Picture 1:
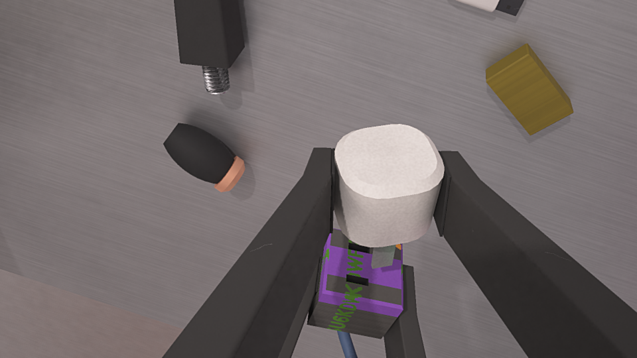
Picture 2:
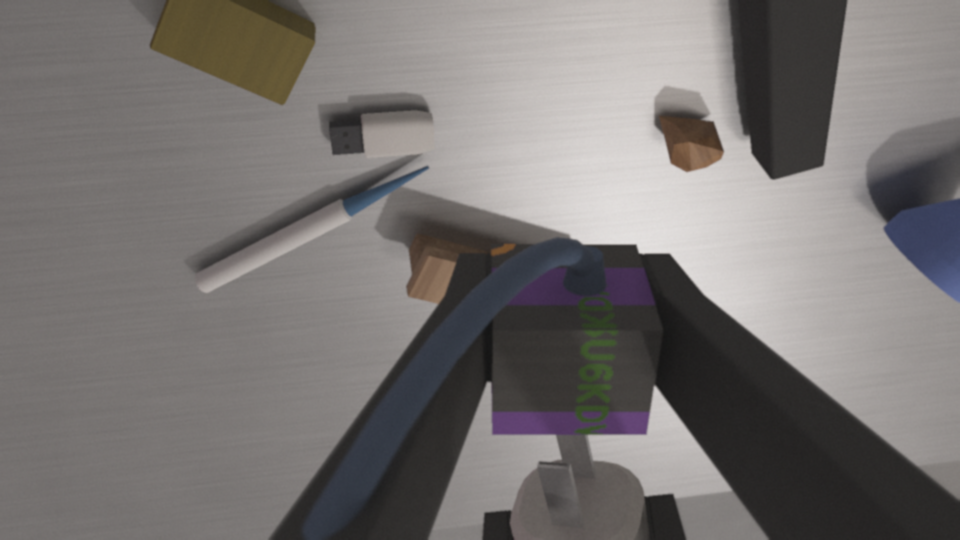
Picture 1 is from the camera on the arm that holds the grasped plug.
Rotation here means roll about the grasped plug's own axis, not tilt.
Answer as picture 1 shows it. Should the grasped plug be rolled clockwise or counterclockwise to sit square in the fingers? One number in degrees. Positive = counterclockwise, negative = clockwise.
-14

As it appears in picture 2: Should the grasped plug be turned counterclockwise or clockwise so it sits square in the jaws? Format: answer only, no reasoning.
counterclockwise

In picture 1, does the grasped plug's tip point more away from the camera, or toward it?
away
